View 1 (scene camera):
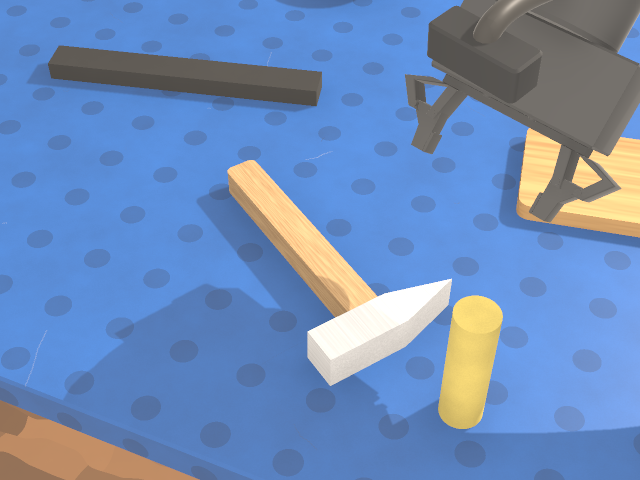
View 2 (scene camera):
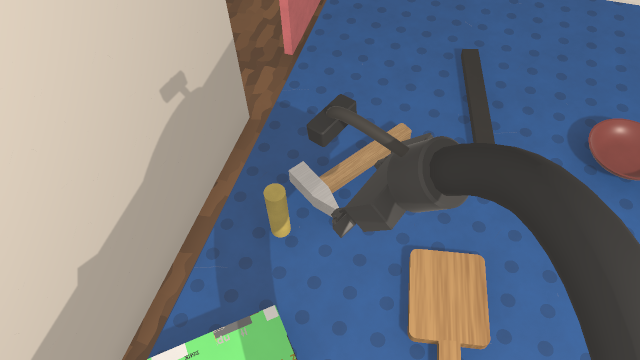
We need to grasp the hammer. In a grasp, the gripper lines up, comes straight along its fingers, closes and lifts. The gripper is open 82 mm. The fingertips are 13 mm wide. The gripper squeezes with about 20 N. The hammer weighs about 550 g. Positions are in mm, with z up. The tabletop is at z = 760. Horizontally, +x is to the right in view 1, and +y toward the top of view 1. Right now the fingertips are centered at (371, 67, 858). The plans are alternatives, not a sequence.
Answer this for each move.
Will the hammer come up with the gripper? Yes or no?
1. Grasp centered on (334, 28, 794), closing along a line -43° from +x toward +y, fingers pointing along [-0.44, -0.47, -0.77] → No
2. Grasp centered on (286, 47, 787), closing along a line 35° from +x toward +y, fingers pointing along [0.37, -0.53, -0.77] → No
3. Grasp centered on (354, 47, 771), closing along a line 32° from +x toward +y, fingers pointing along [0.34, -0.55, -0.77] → No
